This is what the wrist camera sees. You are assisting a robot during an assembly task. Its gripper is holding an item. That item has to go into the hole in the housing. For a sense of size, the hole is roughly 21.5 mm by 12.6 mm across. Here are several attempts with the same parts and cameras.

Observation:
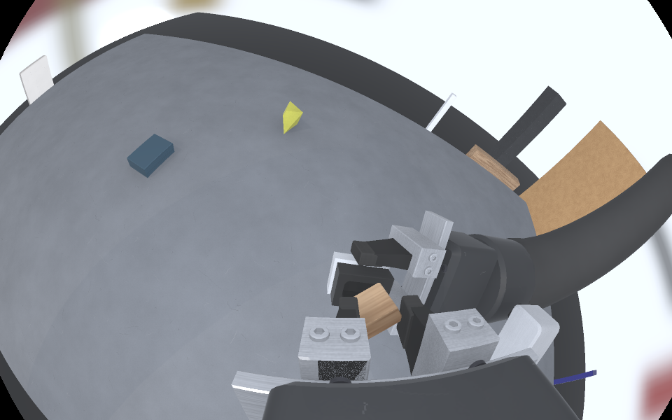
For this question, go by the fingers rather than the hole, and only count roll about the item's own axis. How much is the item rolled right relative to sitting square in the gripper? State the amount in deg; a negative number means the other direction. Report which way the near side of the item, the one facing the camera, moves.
-28
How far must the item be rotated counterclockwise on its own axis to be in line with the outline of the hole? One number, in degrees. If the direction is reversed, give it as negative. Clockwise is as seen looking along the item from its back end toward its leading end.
-39
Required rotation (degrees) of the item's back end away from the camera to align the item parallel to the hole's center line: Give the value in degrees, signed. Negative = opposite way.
-4
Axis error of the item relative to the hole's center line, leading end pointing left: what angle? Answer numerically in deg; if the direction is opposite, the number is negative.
7
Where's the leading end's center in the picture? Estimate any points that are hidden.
(366, 297)
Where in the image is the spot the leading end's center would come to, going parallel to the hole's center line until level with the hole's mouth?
(363, 289)
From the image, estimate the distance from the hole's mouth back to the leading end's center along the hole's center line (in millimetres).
7.5 mm

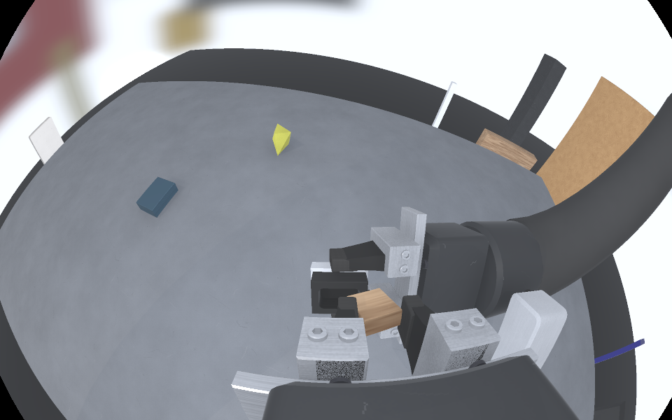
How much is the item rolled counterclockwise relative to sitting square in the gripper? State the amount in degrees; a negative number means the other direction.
5
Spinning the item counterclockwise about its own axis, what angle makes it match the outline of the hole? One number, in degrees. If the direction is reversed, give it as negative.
-5
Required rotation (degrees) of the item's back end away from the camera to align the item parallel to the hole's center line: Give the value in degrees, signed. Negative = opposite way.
-2
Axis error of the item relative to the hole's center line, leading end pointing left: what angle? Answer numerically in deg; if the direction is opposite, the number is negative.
18
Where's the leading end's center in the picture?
(363, 299)
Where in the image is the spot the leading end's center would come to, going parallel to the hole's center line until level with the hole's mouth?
(362, 291)
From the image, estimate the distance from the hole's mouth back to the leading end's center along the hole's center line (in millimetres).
8.3 mm

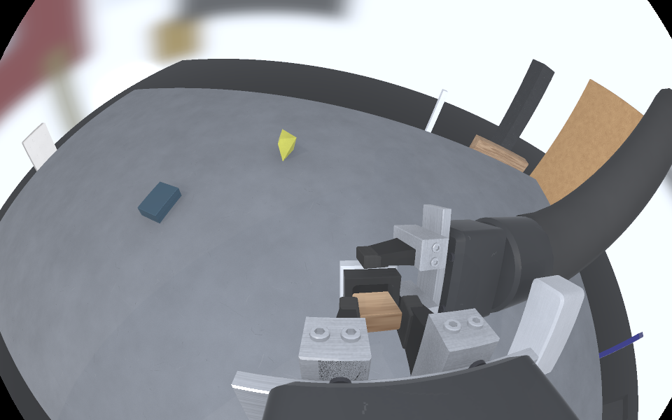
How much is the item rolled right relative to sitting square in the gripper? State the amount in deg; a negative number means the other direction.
0
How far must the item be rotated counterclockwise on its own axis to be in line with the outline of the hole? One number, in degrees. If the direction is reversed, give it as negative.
1
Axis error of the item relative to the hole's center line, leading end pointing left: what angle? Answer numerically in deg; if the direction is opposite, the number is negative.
3
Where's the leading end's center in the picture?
(370, 300)
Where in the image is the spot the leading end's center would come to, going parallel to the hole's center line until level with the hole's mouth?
(368, 294)
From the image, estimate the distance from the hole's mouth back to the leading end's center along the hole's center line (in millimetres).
6.7 mm

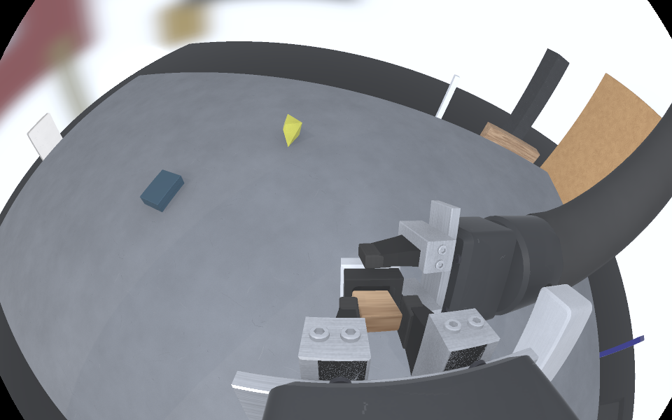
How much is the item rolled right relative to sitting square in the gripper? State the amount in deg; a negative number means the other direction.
5
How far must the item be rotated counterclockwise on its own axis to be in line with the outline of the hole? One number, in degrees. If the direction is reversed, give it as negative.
5
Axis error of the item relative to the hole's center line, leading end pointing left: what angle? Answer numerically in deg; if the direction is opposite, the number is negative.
7
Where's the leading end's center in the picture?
(369, 298)
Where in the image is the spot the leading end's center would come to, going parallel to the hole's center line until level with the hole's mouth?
(369, 296)
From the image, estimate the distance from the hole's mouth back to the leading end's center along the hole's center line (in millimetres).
2.1 mm

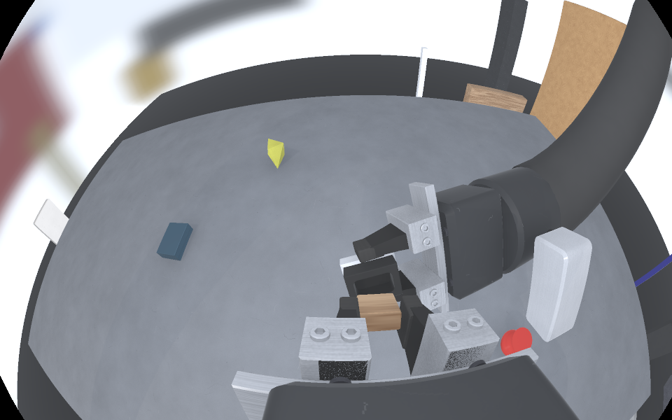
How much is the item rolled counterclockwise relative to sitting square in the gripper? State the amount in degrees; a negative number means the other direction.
4
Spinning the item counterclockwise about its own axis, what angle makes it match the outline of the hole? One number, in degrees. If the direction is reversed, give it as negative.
13
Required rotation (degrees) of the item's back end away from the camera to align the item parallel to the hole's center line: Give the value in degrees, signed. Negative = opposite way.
10
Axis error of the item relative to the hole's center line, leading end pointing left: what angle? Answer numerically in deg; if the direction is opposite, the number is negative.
0
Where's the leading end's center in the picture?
(375, 302)
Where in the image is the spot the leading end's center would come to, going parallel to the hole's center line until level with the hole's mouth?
(371, 288)
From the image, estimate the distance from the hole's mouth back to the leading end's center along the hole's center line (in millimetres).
13.8 mm

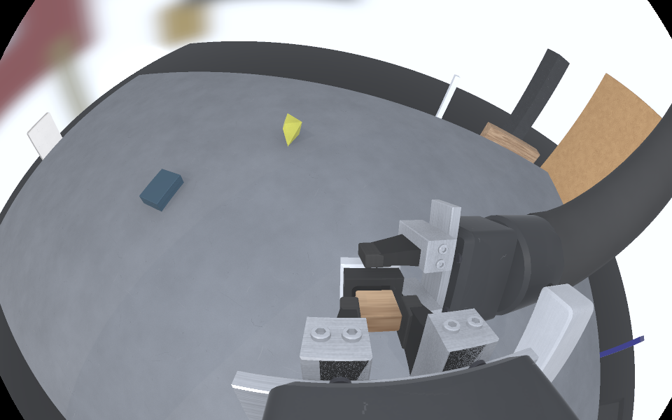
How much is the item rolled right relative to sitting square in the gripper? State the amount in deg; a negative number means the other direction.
0
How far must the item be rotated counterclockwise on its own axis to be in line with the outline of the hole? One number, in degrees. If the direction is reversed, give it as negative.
0
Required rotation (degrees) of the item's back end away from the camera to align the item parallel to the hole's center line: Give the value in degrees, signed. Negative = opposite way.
0
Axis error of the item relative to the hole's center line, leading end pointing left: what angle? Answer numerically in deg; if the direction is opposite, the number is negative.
0
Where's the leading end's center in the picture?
(373, 297)
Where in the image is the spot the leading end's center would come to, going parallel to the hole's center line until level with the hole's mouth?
(373, 296)
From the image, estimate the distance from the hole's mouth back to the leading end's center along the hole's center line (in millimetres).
1.1 mm

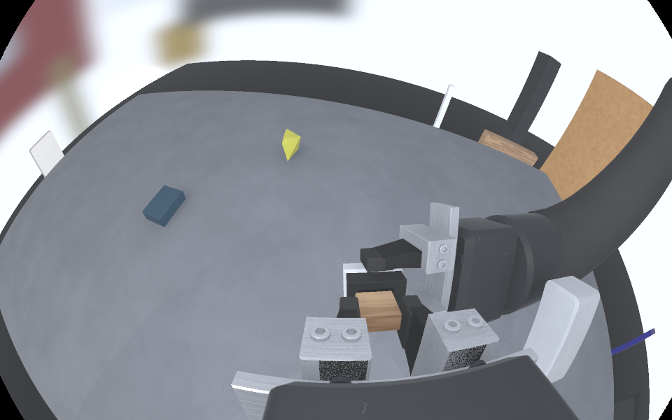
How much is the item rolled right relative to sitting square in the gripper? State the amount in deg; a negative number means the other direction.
-2
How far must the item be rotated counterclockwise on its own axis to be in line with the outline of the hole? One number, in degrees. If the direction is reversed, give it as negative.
0
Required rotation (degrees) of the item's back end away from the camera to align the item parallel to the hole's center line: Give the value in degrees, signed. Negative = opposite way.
0
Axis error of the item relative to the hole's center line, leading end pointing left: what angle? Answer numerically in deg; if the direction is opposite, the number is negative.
0
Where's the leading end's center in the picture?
(373, 299)
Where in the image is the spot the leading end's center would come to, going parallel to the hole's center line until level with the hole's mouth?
(373, 299)
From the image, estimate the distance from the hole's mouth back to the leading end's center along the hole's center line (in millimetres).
0.2 mm

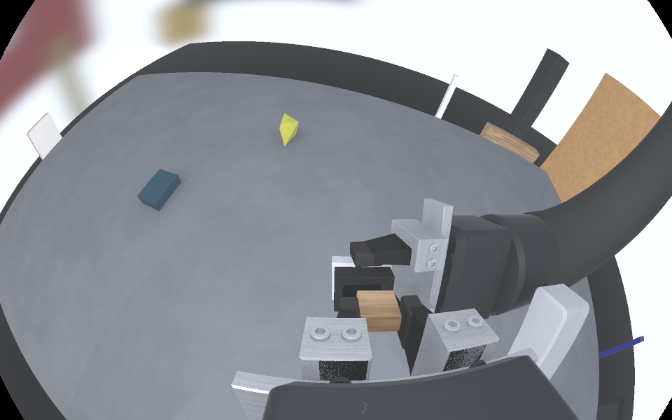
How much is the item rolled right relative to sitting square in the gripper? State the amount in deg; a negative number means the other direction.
0
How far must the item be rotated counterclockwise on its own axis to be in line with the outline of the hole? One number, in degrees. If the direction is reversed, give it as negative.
0
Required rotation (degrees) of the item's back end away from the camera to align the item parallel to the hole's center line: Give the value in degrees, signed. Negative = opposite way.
1
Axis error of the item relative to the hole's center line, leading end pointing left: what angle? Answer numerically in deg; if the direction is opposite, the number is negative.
-2
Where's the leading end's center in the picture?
(374, 298)
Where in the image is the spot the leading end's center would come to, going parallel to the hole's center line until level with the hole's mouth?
(374, 296)
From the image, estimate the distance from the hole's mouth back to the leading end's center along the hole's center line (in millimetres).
1.8 mm
